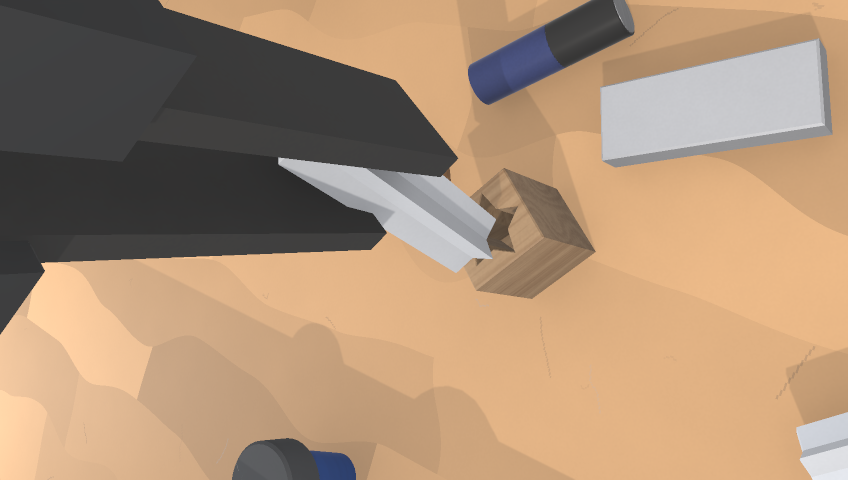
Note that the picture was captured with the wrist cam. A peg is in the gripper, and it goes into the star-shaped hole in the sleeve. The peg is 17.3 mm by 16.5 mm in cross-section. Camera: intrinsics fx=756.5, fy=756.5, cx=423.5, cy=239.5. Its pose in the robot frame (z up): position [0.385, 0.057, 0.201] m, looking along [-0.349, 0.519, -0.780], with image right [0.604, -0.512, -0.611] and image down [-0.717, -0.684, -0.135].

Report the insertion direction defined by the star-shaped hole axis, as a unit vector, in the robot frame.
[0.00, 0.00, -1.00]

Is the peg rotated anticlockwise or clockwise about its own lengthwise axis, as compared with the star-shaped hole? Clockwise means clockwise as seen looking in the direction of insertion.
Anticlockwise

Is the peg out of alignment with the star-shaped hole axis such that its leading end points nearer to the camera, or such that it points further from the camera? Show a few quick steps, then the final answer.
Leading end at (469, 241)
30 mm back along its center line: (413, 201)
If it were straight, that would be at (395, 223)
The difference has a component of 9.8 px nearer to the camera
At about 3.32 px/mm, that's 9.8 / 3.32 = 3.0 mm
Its back end leans asin(3.0 / 30) = 6° that way, so its leading end points further from the camera
=> Further

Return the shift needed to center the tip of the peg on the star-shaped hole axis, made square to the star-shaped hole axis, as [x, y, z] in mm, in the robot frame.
[3.4, 3.0, 0.0]

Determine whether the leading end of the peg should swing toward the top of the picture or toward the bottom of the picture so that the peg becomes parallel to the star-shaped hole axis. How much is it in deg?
Up, 11°

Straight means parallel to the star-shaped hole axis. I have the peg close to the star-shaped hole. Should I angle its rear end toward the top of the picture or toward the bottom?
Bottom

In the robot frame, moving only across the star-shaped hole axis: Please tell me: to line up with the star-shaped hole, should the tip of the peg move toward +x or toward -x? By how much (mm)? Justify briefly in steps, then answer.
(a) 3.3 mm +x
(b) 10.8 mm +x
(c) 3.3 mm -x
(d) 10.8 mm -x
Move toward the bottom of the picture ≈ -4.4 mm, along [-0.85, -0.52, 0.00]
Move further from the camera ≈ 0.8 mm, along [-0.52, 0.85, 0.00]
x: -4.4 × -0.85 + 0.8 × -0.52 = 3.3 mm
=> a

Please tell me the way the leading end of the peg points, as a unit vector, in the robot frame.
[-0.22, -0.02, -0.98]

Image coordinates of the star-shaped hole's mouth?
(489, 229)

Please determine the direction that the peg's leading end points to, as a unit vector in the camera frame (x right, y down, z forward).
[0.47, 0.30, 0.83]

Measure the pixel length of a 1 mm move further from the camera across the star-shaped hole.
3.1

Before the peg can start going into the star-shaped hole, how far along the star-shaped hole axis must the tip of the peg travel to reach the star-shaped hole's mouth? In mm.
8.6 mm

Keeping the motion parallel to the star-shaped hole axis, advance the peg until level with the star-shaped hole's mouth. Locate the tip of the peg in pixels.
(487, 245)
